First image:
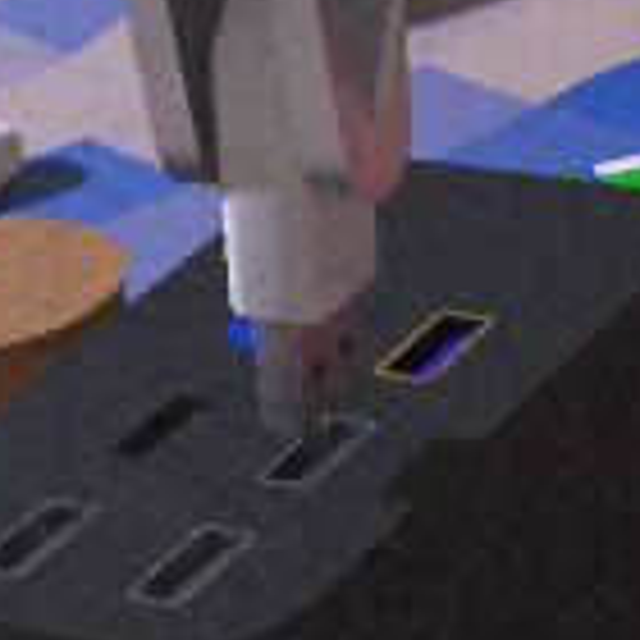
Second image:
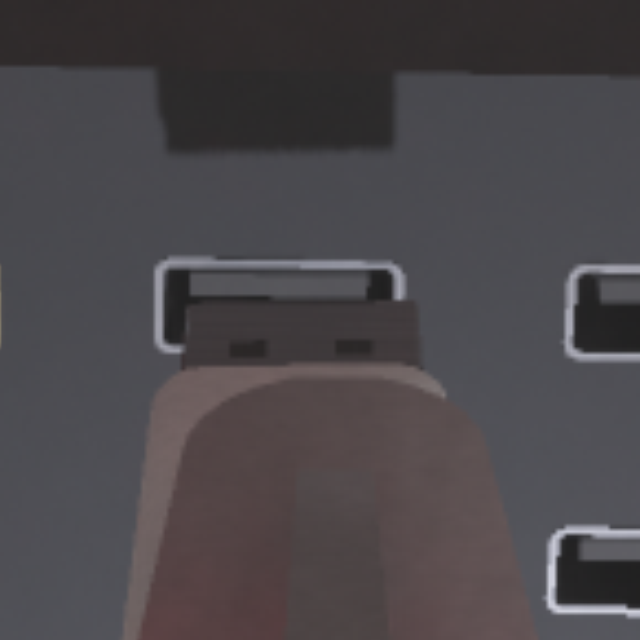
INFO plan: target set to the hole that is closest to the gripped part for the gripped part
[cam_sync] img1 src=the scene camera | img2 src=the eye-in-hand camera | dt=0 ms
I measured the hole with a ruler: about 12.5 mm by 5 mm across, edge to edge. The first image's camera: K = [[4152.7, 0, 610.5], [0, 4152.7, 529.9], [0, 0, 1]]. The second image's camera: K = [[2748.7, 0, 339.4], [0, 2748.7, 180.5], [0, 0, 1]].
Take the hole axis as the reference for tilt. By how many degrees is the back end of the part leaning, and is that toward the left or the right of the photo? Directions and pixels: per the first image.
4°, toward the right.
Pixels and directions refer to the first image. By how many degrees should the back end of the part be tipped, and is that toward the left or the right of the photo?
4°, toward the left.
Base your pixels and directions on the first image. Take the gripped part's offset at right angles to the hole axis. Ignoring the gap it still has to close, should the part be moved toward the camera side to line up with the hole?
No
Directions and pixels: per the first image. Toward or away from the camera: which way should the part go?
Away from the camera
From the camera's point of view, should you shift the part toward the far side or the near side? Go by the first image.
The far side
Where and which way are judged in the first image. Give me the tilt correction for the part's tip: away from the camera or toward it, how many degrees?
Toward the camera, 2°
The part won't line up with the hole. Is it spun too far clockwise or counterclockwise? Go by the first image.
It's spun 2° too far counterclockwise.
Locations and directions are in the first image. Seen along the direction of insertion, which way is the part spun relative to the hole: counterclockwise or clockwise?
It's spun counterclockwise.
